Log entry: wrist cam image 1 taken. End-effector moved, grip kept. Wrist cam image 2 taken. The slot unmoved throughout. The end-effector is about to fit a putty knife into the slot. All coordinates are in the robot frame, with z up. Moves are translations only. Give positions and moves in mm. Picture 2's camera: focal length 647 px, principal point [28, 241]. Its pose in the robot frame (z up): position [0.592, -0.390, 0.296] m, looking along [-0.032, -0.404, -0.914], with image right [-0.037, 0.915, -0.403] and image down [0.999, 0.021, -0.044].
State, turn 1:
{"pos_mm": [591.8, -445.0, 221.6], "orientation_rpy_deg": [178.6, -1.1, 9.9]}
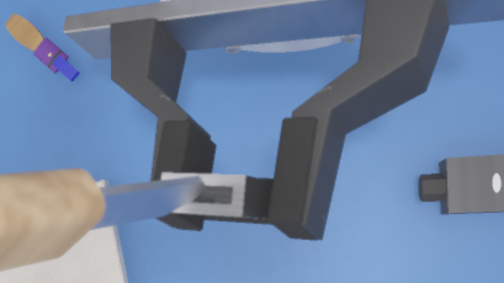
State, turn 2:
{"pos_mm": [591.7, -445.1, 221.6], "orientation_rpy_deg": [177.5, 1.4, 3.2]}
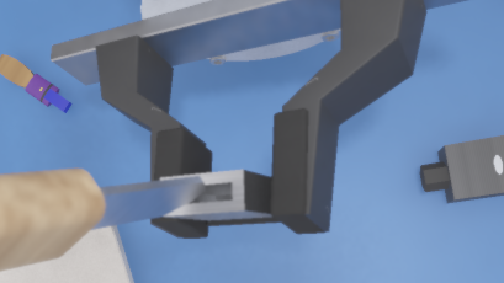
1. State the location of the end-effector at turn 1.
[591.8, -445.0, 221.6]
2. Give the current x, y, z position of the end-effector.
[591.7, -445.1, 221.6]
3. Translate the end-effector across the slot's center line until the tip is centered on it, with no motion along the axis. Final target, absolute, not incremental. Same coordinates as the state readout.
[591.7, -444.8, 221.7]
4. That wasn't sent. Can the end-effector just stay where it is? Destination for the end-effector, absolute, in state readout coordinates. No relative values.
[591.7, -445.1, 221.6]
